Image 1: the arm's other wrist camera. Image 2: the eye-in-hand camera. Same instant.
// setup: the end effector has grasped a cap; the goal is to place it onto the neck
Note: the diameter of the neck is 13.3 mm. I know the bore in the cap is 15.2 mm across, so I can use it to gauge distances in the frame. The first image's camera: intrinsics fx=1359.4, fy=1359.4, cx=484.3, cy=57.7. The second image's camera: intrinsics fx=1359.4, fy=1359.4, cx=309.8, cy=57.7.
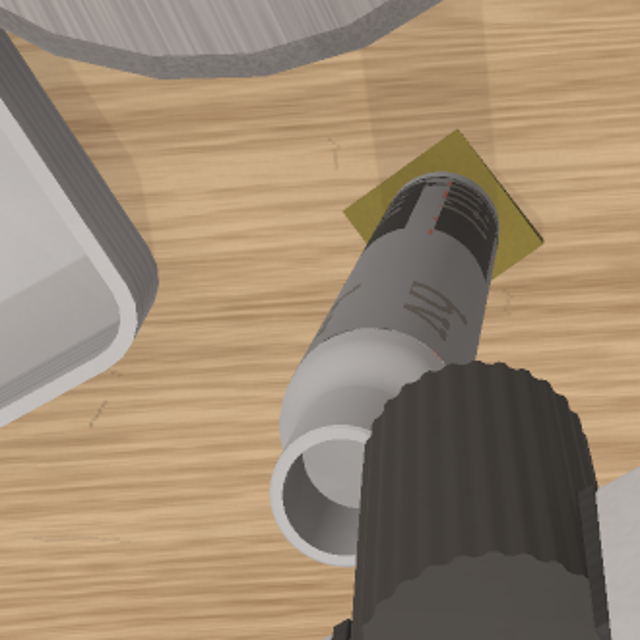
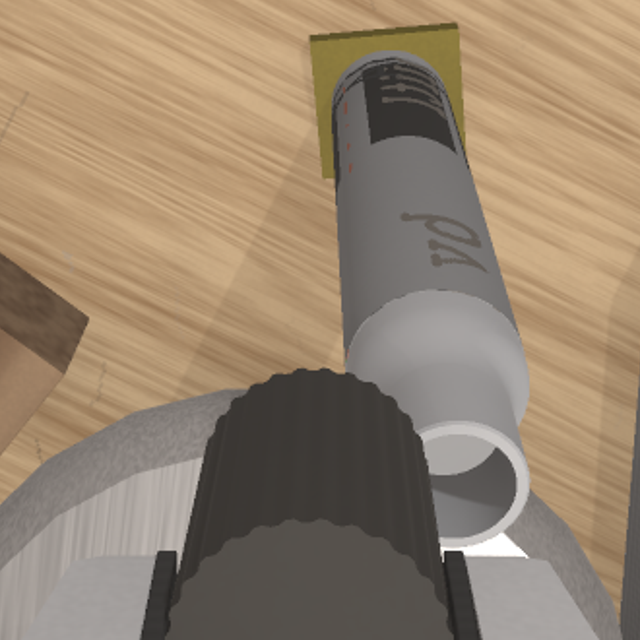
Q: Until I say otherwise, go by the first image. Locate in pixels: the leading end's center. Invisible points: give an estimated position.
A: (476, 463)
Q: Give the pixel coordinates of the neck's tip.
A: (342, 497)
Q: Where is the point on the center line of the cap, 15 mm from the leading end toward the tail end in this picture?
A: (484, 570)
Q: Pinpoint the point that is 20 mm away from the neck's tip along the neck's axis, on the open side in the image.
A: (299, 616)
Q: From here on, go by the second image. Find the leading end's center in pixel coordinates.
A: (315, 475)
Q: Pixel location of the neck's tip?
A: (455, 487)
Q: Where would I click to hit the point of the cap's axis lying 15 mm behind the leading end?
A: (312, 564)
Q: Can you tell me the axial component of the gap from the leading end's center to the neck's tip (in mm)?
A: 2
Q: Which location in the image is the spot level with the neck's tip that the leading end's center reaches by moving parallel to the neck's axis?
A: (314, 462)
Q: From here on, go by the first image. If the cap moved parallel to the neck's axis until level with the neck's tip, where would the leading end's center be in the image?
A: (477, 455)
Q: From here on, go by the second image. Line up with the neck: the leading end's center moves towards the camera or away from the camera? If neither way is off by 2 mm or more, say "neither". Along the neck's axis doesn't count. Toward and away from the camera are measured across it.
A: Away
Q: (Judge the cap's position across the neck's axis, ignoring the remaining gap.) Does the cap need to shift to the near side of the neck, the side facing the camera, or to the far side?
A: far
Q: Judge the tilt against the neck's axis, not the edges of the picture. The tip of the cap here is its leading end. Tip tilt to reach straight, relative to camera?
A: 9.9° toward the camera.
